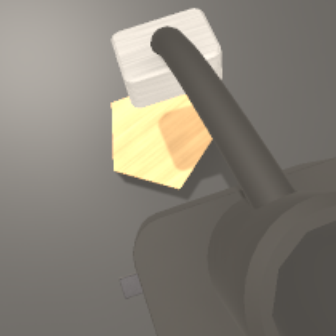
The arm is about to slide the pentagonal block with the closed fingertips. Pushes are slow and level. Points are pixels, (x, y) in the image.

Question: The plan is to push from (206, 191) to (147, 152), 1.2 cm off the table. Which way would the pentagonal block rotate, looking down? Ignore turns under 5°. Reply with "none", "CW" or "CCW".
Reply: CW

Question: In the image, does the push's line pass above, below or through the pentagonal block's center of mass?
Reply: Below it

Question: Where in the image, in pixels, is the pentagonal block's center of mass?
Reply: (158, 136)
